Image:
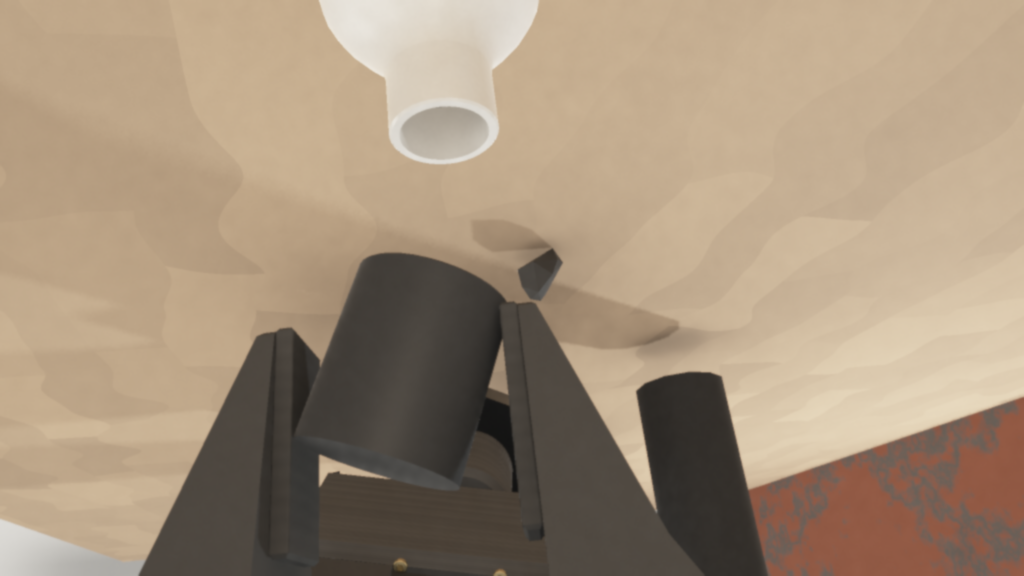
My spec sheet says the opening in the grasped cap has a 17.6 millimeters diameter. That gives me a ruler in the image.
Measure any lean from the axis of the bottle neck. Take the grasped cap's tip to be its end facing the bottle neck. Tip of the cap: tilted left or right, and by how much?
Right by 21°
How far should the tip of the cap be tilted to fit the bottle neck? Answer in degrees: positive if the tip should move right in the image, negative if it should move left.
-21°
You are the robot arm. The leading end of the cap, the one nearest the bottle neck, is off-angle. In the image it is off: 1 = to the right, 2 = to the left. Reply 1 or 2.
1
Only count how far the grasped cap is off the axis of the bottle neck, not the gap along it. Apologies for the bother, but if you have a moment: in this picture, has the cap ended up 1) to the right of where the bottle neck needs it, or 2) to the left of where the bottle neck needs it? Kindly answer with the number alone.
2
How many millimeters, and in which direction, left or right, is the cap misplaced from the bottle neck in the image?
3.2 mm, left
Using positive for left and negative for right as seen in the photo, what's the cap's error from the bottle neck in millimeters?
+3.2 mm
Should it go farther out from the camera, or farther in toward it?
Farther out from the camera, 2.5 mm.
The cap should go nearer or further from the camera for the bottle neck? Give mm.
Further, 2.5 mm.
